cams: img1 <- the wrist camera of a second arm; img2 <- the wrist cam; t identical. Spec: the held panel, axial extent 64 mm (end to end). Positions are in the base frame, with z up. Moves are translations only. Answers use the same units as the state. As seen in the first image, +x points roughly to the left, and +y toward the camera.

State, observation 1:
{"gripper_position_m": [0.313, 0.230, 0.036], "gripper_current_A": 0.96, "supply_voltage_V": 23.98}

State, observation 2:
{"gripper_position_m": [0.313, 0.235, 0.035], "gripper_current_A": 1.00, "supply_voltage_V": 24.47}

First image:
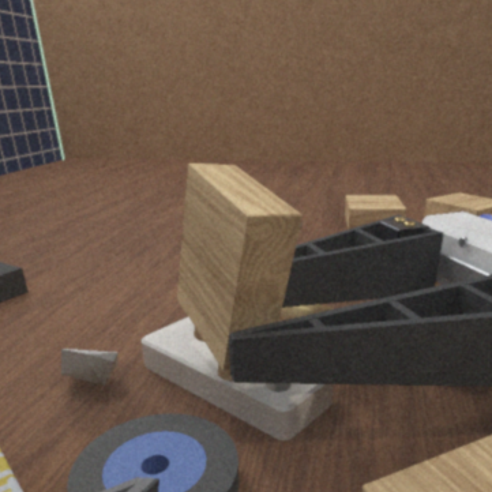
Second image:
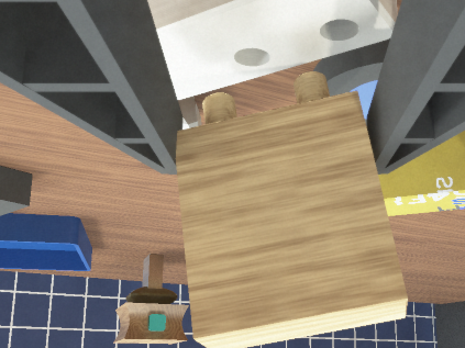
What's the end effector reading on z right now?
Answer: 0.035

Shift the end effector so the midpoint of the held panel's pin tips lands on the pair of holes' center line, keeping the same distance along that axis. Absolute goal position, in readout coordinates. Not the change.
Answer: [0.299, 0.238, 0.035]

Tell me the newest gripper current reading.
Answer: 1.00 A

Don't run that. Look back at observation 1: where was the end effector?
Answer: [0.313, 0.230, 0.036]
